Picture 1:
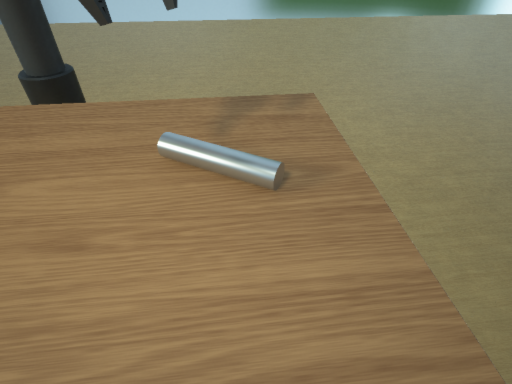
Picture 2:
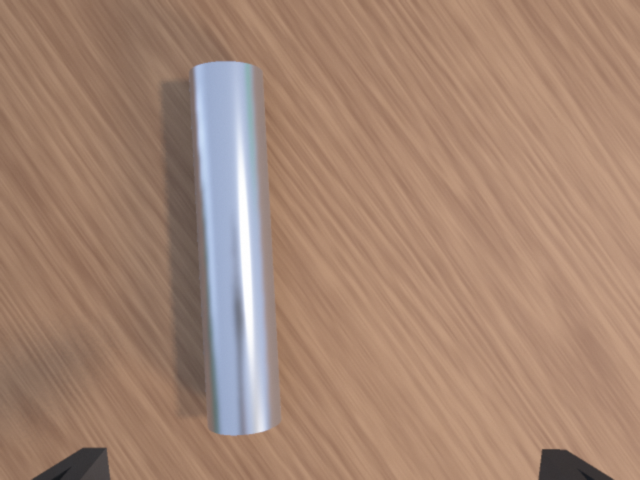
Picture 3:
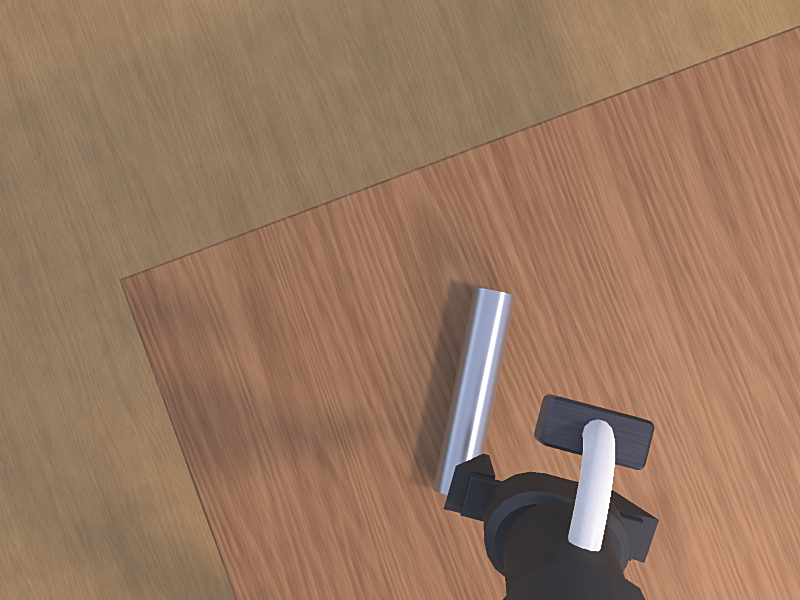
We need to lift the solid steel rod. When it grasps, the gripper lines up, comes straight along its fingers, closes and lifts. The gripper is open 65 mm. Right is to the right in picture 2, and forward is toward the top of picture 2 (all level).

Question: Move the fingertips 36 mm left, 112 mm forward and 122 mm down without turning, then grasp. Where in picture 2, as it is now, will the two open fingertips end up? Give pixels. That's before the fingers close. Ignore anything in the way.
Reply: [143, 38] and [315, 38]

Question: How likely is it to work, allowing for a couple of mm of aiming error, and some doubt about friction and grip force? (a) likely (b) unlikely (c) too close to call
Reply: b

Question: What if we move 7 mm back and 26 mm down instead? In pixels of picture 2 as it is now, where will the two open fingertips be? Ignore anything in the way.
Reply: [161, 452] and [486, 453]
